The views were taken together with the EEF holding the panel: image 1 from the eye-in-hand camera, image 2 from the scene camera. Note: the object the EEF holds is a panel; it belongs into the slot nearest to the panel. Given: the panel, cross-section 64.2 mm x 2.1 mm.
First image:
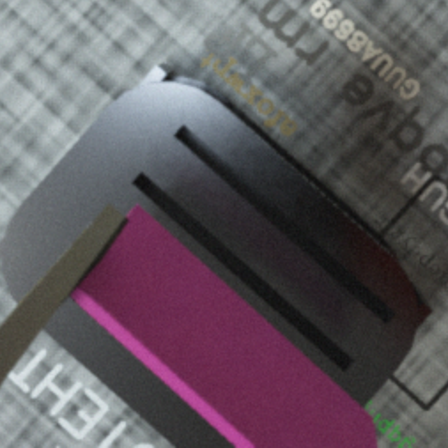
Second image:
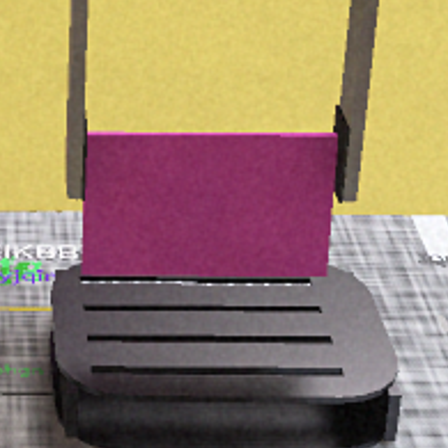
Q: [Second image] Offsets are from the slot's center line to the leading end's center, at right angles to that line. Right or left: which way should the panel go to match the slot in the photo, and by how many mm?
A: Right, 2.7 mm
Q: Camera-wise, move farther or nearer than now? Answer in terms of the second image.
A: Farther
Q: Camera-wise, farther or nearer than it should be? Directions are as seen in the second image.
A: Nearer
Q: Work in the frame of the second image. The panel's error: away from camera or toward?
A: Toward the camera.
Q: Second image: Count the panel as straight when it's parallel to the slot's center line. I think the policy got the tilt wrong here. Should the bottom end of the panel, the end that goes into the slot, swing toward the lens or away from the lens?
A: away
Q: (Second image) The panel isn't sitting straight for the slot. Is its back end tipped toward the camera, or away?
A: Away
